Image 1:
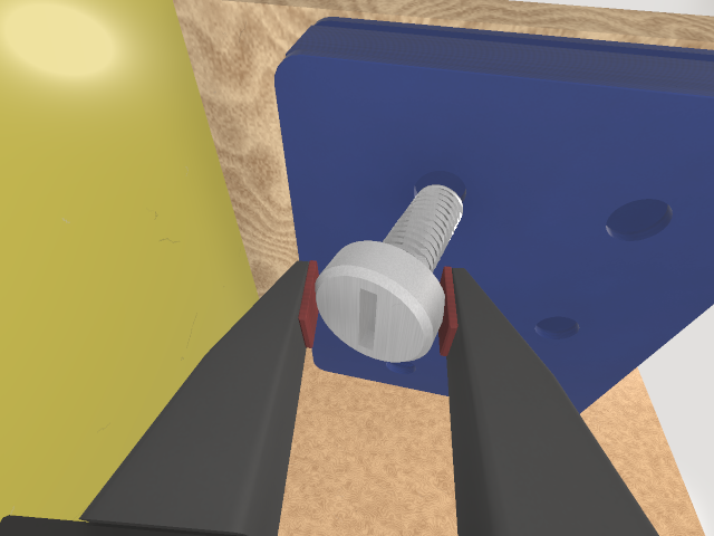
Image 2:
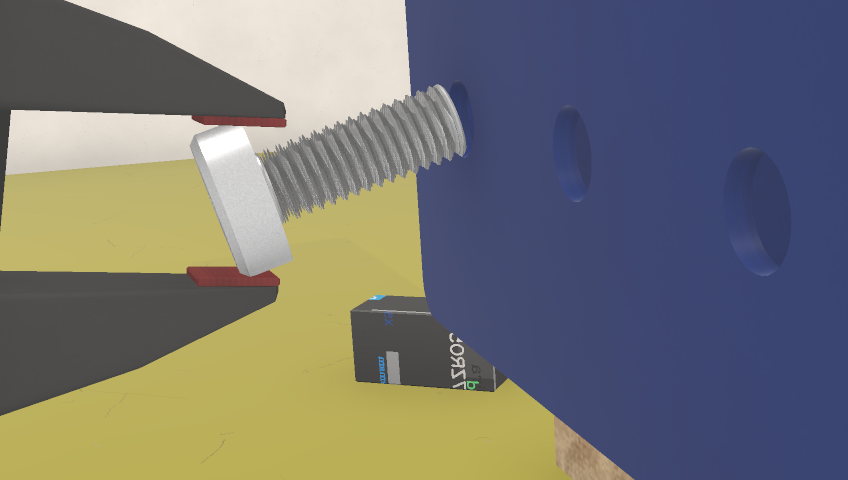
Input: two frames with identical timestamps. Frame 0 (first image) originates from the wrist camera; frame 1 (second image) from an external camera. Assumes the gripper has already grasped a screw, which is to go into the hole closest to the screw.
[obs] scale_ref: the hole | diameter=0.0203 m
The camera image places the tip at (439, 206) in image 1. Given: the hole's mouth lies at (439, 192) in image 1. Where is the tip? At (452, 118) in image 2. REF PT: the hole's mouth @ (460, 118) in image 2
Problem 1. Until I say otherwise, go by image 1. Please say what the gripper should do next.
Tilt the screw's back end 15° right and 5° to the far side, pivoting on its tip. Move the screw 4 mm to the near side. Then slide it straight in.
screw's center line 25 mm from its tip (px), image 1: (416, 242)
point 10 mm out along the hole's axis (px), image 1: (437, 209)
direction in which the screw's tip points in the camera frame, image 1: [0.46, -0.62, 0.64]
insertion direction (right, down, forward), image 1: [0.21, -0.73, 0.65]
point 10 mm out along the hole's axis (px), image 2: (423, 122)
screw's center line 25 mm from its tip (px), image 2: (361, 153)
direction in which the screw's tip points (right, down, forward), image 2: [0.92, -0.36, 0.15]
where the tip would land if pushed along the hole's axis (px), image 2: (464, 117)
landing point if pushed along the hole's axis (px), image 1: (439, 200)
